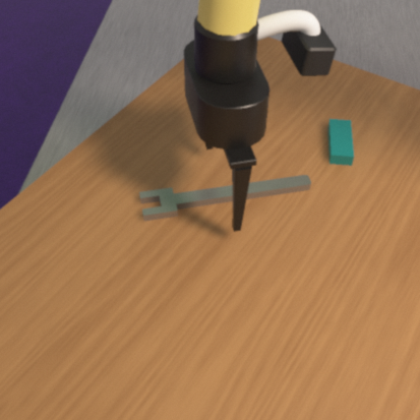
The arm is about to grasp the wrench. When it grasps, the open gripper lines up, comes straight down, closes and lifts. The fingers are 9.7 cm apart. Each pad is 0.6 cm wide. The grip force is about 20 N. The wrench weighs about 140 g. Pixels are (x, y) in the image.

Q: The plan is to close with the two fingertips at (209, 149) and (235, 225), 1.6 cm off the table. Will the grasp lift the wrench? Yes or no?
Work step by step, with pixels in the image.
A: Way in: clear.
Between the pads: nothing. They close 0.8 cm short of it.
Answer: No
